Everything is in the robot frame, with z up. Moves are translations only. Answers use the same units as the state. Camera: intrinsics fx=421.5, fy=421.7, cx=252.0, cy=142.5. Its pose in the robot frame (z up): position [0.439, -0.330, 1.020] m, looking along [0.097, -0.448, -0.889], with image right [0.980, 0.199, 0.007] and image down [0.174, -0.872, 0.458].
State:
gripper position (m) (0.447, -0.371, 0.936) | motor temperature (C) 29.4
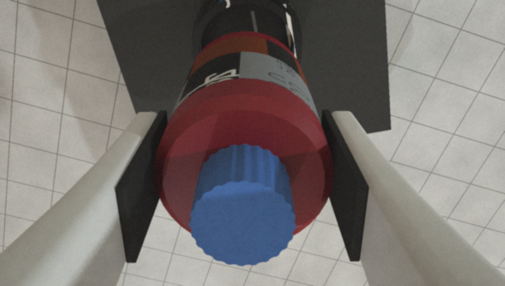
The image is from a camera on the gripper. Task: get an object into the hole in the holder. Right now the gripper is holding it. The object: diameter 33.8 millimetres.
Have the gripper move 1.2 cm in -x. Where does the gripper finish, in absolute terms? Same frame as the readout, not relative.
(0.435, -0.371, 0.936)

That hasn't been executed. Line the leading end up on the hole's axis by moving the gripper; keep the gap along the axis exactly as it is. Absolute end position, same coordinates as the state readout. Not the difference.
(0.447, -0.371, 0.936)

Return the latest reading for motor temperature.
29.4 C
